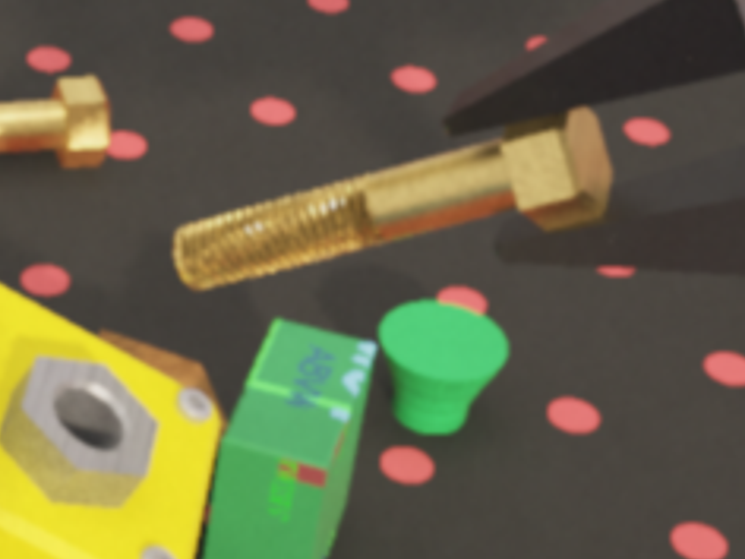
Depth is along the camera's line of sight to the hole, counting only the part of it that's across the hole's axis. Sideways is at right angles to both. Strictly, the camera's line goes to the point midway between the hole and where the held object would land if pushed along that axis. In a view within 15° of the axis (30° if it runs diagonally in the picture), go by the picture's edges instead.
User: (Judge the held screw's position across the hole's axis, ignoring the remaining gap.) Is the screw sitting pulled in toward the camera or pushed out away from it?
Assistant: Pushed out away from the camera, 38.4 mm.
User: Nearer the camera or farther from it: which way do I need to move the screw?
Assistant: Nearer the camera.
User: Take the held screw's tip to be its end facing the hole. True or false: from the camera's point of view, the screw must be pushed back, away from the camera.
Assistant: False
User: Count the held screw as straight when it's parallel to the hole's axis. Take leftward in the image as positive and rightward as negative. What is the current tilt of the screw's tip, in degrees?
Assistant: 33°
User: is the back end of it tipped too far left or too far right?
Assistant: right
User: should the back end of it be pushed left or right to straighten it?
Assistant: left
